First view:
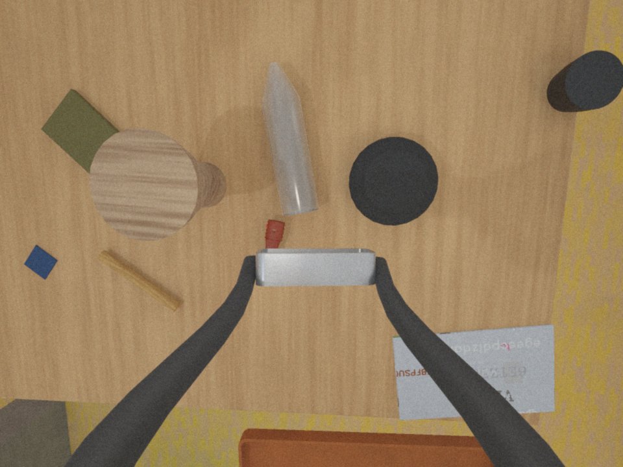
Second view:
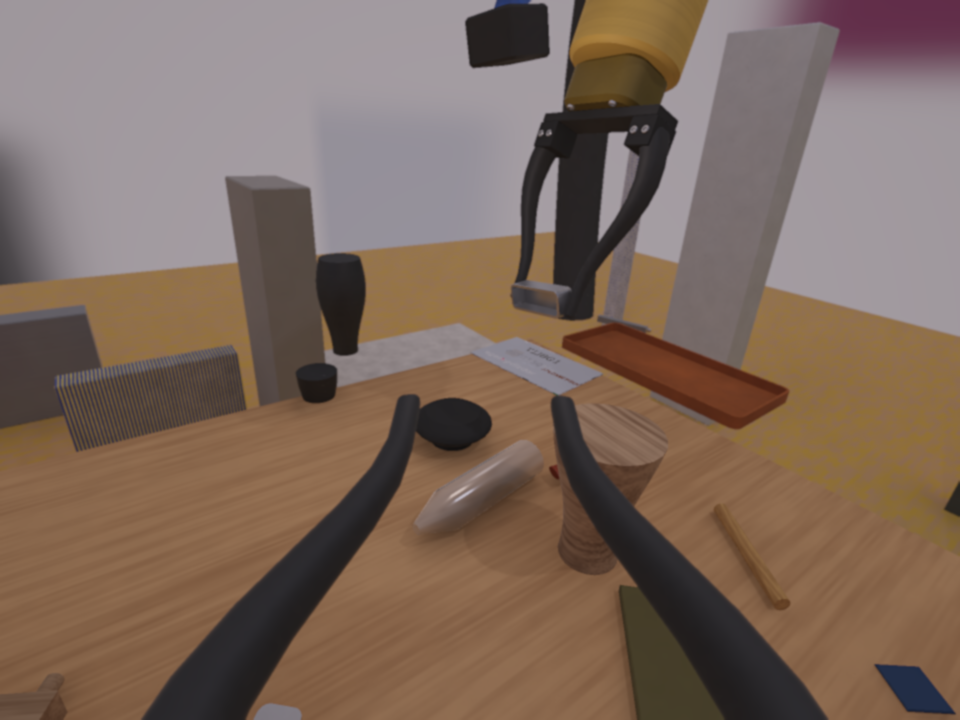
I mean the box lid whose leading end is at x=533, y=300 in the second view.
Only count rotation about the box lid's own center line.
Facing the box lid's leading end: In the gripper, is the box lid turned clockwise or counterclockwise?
counterclockwise
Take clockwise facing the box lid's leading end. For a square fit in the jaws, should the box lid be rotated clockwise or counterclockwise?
clockwise
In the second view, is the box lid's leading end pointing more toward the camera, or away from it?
toward
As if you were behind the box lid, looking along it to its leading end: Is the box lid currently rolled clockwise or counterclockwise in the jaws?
clockwise
